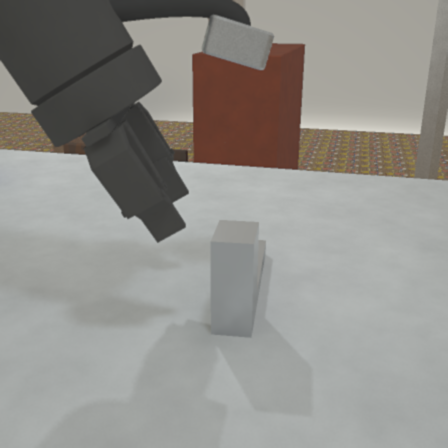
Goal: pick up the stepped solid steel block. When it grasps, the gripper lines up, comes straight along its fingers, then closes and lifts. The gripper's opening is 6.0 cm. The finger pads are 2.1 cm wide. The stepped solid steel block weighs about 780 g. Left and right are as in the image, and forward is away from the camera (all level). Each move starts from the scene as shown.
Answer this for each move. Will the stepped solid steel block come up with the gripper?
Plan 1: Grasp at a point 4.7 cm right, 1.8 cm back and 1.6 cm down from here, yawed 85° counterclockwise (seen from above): Yes
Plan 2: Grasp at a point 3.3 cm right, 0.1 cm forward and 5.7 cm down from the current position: No
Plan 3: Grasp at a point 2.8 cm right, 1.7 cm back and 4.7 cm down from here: Yes
